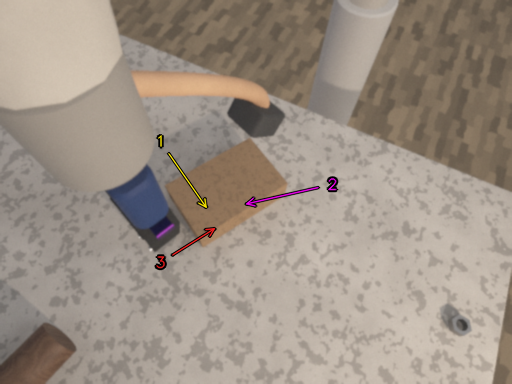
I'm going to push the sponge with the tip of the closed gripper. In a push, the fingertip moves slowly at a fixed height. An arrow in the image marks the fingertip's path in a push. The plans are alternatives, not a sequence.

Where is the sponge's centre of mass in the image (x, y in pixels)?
(227, 190)

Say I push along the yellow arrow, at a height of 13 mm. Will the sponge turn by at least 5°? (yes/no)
yes

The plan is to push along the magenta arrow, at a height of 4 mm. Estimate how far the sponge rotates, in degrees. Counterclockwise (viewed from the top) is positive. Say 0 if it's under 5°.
-13
